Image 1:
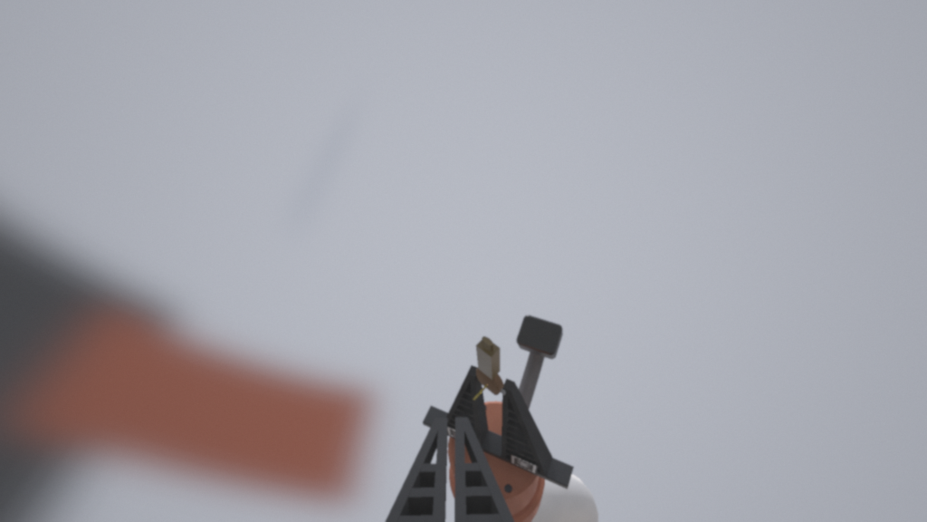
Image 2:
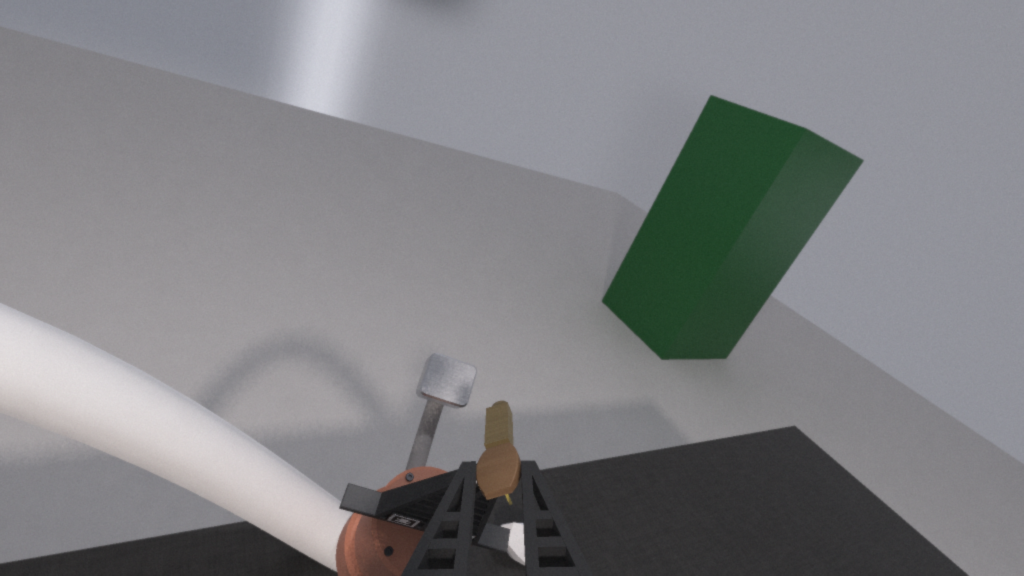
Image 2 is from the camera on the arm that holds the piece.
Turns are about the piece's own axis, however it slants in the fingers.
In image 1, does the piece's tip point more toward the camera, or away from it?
Toward
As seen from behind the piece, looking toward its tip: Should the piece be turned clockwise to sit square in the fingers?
Yes
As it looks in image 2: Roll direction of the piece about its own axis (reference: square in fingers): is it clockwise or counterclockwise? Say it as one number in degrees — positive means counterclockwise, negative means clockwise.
18
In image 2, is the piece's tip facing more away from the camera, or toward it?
Away
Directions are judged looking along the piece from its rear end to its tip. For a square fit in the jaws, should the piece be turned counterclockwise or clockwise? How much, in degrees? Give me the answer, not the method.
Clockwise, 18°
